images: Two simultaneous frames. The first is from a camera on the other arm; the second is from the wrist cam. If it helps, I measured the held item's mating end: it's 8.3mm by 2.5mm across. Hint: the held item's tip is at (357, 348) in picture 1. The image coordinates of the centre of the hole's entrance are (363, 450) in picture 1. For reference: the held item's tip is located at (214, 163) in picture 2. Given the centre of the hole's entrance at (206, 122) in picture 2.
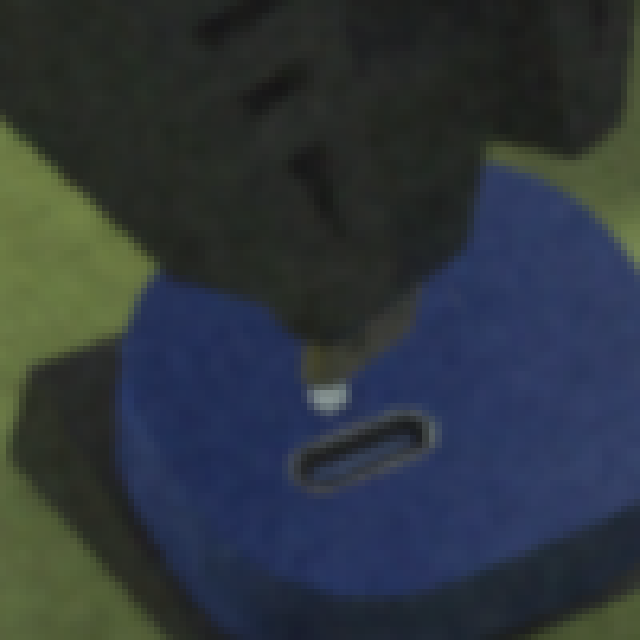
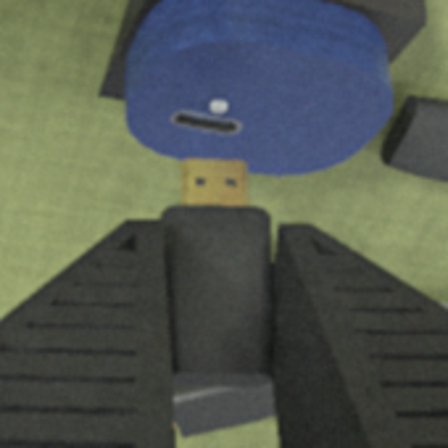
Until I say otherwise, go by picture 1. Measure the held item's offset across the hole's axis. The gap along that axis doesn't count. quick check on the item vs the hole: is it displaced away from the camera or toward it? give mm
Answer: away from the camera, 1.8 mm
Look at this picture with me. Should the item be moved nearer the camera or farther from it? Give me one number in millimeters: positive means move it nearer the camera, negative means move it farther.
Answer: +1.8 mm
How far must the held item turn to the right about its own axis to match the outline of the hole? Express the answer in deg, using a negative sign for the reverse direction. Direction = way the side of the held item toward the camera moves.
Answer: -16
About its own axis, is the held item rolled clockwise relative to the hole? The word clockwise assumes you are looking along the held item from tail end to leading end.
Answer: No
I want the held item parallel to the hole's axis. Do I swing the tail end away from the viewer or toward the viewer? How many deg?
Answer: 0 degrees
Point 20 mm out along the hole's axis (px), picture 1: (400, 239)
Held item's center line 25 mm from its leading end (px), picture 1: (404, 61)
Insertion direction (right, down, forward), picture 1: [-0.19, 0.50, 0.84]
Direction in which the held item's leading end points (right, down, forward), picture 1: [-0.19, 0.50, 0.84]
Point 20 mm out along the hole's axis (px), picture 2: (209, 265)
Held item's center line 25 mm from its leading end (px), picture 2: (217, 357)
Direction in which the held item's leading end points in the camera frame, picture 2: [0.03, -0.91, 0.41]
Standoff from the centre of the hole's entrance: 7.3 mm
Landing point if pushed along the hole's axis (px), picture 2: (212, 113)
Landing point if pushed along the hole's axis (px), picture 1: (345, 422)
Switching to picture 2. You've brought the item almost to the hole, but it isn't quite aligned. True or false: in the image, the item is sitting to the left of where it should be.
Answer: False
